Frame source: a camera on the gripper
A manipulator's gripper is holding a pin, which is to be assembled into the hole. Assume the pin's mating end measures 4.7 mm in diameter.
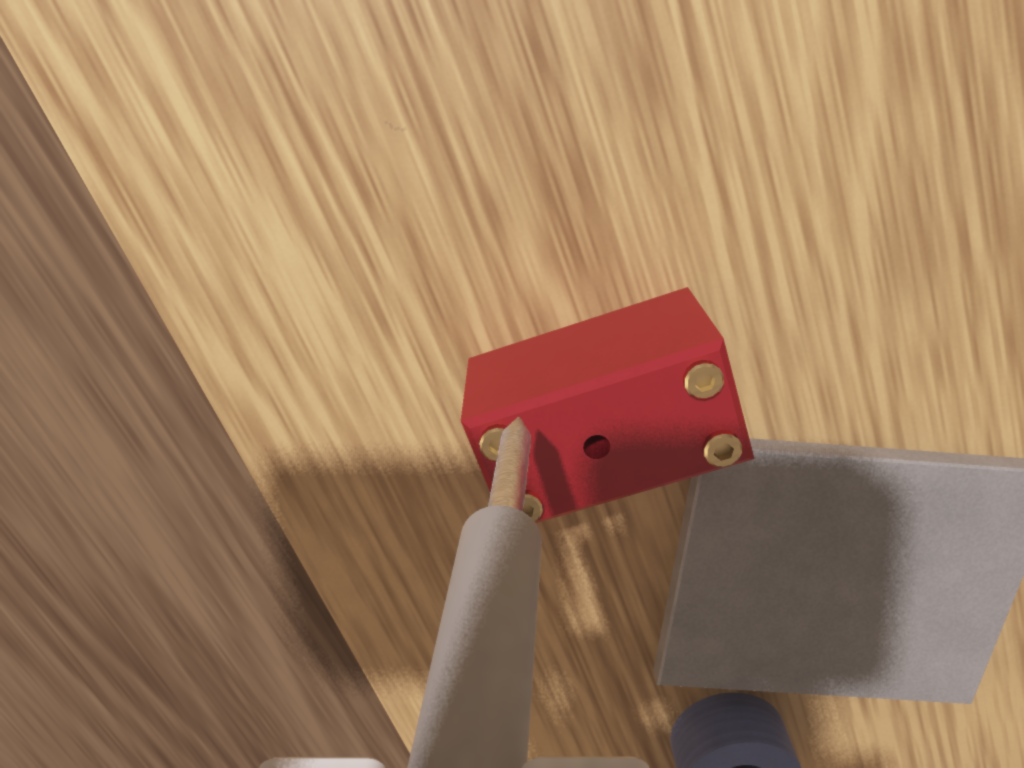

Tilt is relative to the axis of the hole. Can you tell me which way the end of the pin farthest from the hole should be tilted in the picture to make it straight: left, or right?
Right

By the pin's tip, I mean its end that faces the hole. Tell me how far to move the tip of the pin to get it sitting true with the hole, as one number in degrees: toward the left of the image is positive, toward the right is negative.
4°

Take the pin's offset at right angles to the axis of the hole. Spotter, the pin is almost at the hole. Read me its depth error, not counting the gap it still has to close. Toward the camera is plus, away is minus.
+14.0 mm

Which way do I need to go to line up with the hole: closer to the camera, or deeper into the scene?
Deeper into the scene.

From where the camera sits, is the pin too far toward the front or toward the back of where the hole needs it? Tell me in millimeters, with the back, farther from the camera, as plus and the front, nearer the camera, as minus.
-14.0 mm

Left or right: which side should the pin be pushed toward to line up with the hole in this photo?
right

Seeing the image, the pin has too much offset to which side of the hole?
The left
